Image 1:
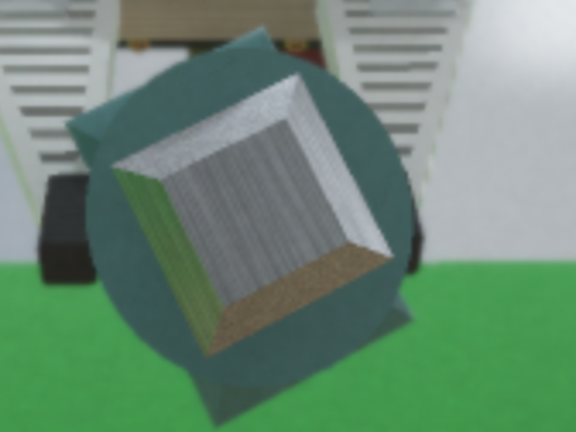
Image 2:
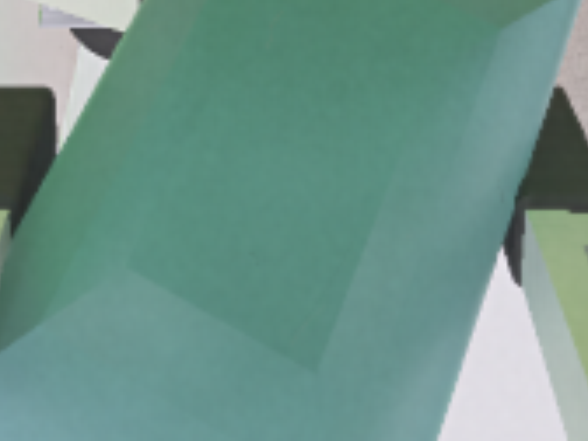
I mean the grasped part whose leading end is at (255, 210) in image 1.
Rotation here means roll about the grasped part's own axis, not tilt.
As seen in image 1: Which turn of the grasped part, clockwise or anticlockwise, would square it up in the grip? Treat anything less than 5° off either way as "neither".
clockwise

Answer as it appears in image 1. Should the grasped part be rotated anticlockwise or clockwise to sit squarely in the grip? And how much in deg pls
26° clockwise
